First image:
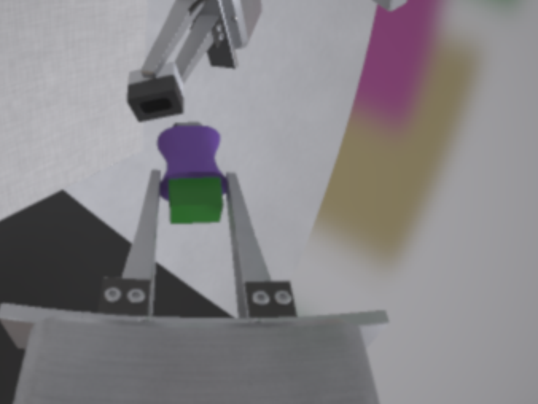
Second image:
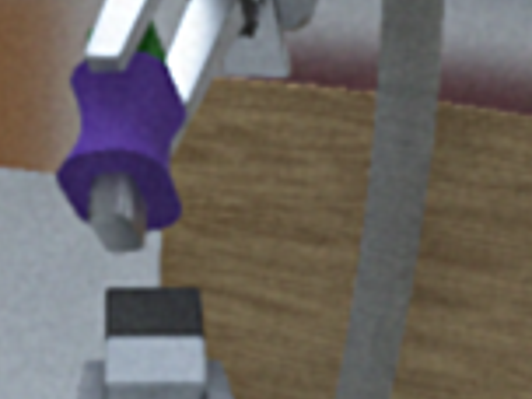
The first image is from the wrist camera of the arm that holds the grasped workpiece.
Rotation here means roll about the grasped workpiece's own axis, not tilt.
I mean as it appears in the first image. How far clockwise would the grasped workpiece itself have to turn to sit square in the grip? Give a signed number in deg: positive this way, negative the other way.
0.0
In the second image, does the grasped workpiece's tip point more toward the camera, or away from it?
Toward
